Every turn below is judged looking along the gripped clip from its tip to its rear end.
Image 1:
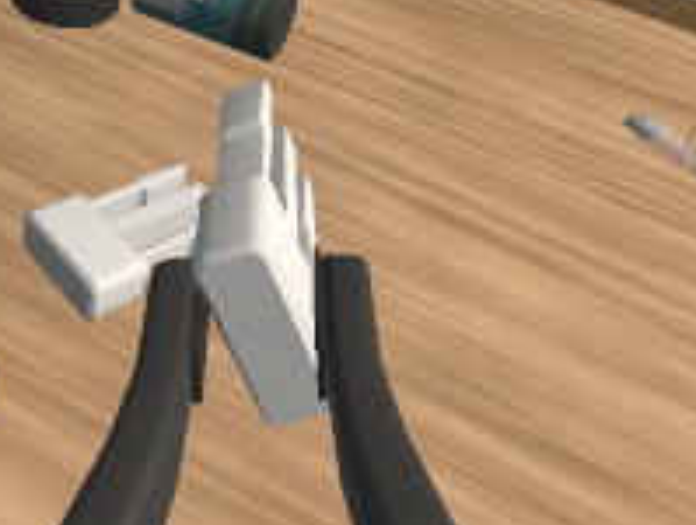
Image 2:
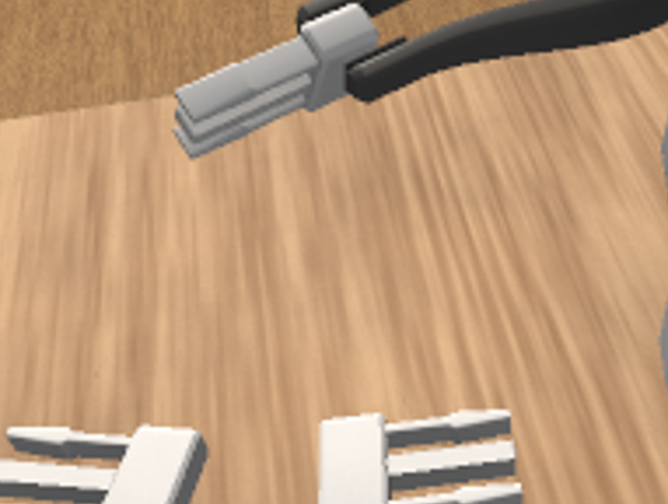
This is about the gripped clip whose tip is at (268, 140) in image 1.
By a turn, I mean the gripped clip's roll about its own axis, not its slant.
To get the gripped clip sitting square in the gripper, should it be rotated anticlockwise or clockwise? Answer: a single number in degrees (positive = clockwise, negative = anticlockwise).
-19
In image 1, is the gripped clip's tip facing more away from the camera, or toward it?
Away
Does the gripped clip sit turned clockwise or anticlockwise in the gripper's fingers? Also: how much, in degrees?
Clockwise, 19 deg
